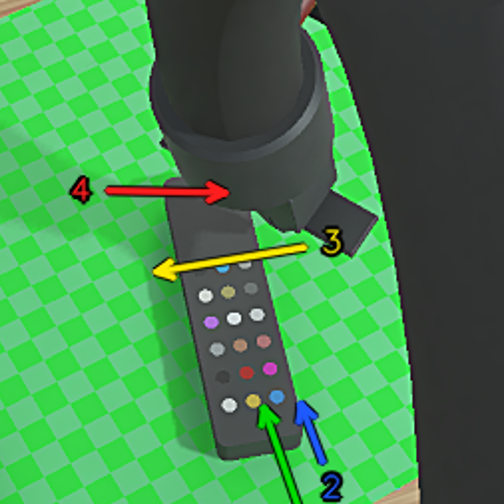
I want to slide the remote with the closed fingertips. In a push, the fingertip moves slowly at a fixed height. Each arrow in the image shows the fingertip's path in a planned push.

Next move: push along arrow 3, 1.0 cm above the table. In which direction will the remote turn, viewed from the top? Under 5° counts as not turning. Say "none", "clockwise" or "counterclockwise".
counterclockwise
